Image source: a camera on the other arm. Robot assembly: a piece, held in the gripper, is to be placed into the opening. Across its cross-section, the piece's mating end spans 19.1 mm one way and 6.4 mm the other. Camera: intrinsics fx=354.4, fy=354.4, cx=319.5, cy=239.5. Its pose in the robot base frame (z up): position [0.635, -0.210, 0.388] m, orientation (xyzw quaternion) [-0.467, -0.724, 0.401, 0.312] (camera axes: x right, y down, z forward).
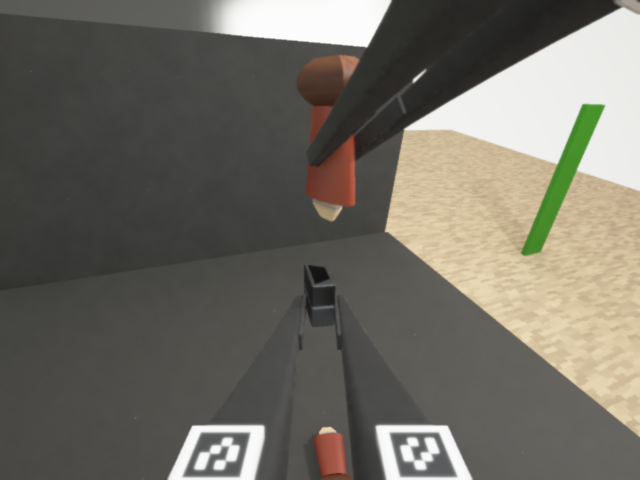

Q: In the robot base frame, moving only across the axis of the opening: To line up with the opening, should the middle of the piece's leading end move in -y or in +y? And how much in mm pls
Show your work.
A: Move right ≈ -3.9 mm, along [-0.35, 0.94, 0.06]
Move away from the camera ≈ -2.6 mm, along [-0.93, -0.34, -0.14]
y: -3.9 × 0.94 + -2.6 × -0.34 = -2.8 mm
Final answer: -y, 2.8 mm
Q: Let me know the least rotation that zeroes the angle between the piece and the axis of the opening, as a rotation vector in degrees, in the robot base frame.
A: [0, 0, 0]
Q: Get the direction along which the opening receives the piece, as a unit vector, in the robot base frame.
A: [0.11, 0.10, -0.99]
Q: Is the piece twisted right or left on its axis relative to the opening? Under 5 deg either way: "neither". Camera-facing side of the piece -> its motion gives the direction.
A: right
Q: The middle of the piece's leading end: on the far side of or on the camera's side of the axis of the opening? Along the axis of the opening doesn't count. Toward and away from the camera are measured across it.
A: far side
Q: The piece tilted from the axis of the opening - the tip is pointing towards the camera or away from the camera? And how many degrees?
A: 0 deg
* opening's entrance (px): (319,273)
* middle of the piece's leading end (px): (328,218)
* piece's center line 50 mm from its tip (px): (332,109)
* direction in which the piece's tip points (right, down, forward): [-0.02, 0.93, 0.36]
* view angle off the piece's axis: 72 deg
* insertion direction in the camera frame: [-0.02, 0.93, 0.36]
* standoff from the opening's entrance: 28.7 mm
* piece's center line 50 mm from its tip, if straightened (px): (332,109)
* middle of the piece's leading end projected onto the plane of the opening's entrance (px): (326,271)
